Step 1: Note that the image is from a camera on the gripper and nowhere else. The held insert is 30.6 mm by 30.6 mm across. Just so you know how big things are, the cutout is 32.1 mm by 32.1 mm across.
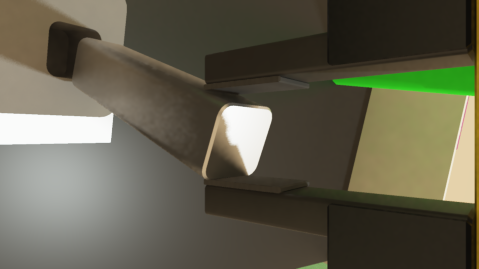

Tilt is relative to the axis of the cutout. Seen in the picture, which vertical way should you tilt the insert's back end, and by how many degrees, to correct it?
Up, 11°
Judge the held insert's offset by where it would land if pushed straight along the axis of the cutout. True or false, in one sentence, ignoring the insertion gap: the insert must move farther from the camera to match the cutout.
False, it must not move farther from the camera.
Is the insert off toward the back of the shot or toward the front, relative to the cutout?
Toward the back
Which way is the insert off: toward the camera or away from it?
Away from the camera, 8.7 mm.
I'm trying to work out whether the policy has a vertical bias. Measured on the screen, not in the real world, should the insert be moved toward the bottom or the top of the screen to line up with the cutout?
Top
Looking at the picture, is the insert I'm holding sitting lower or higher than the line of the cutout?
lower
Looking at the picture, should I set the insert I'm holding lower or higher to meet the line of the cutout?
higher
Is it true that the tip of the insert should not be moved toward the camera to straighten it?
No
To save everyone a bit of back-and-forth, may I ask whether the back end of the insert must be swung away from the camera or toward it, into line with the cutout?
Away
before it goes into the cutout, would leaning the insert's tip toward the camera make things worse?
no
